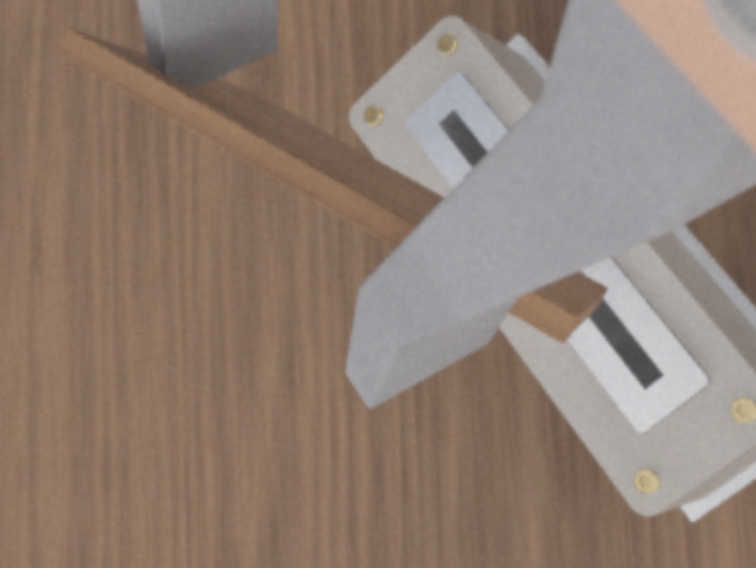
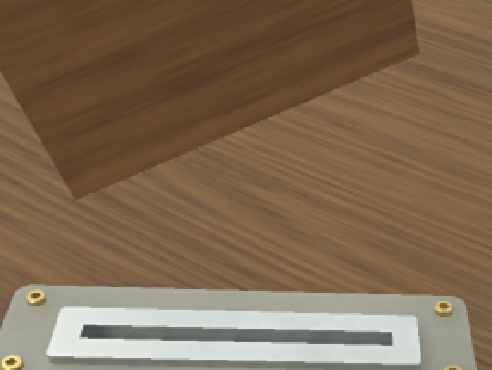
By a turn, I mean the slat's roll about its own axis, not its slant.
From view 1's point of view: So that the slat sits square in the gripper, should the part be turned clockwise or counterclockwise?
Clockwise
